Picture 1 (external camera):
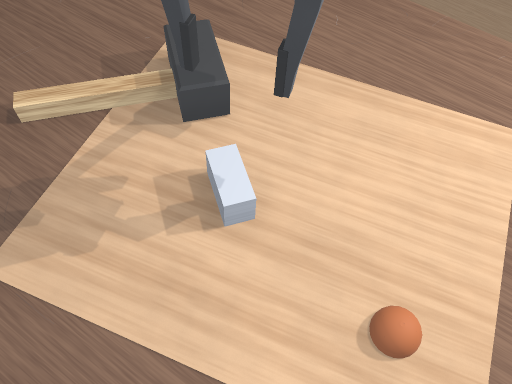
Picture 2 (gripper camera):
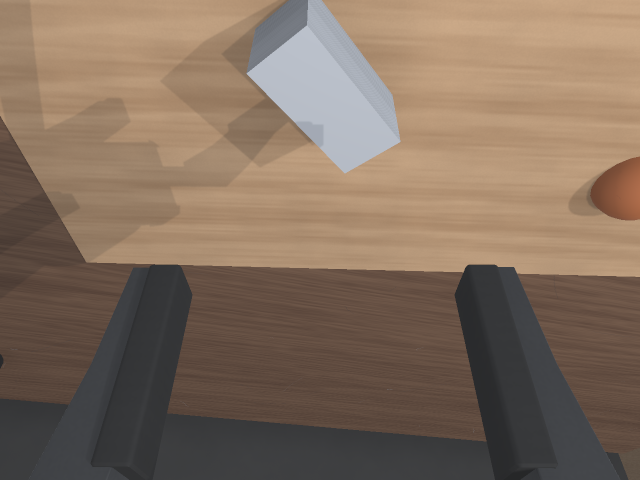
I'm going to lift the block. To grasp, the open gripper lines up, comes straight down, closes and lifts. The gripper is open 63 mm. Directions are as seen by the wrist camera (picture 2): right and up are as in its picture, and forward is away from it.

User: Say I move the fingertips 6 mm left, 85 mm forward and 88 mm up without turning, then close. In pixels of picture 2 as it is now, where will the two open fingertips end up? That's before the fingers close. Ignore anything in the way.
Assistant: (232, 53) and (382, 52)

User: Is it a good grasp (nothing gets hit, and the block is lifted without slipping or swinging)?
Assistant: Yes.

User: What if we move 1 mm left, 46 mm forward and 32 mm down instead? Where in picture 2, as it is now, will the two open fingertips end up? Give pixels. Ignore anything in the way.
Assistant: (224, 364) and (413, 364)

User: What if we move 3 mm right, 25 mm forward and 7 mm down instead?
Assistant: (223, 296) and (442, 296)

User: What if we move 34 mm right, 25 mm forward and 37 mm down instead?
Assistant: (331, 402) and (551, 402)

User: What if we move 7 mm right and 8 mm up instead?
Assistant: (217, 245) and (489, 245)
